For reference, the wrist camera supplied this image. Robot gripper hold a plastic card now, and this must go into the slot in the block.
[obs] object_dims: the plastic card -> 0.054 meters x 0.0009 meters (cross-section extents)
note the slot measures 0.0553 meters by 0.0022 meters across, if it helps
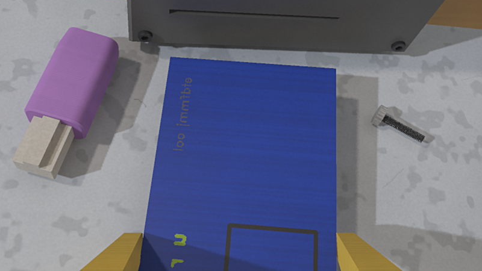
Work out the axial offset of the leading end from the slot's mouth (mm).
11
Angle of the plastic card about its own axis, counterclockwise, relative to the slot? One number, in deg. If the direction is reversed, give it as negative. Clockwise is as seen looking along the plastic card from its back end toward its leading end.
8
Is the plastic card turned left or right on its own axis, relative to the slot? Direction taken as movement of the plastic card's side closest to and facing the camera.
Left
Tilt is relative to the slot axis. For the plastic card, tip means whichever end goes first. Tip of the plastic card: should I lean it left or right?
Left.
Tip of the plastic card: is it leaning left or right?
Right.
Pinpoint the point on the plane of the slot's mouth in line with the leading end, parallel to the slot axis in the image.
[250, 34]
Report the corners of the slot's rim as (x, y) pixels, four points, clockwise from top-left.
[169, 9], [340, 17], [337, 21], [169, 13]
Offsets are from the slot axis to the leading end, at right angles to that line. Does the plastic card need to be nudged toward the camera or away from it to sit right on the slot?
Toward it
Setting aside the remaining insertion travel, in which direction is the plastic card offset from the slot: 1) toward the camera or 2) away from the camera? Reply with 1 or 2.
2
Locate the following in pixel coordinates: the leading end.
[252, 62]
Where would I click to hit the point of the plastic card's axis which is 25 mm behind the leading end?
[247, 133]
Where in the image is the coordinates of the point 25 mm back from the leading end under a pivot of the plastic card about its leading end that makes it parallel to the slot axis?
[258, 132]
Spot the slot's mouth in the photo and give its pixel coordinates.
[256, 15]
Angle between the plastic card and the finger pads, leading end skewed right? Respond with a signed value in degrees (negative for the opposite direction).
5
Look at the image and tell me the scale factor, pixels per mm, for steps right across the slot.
3.1
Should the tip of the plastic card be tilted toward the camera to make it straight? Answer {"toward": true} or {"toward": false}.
{"toward": false}
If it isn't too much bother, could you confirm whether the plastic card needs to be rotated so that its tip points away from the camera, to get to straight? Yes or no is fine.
Yes
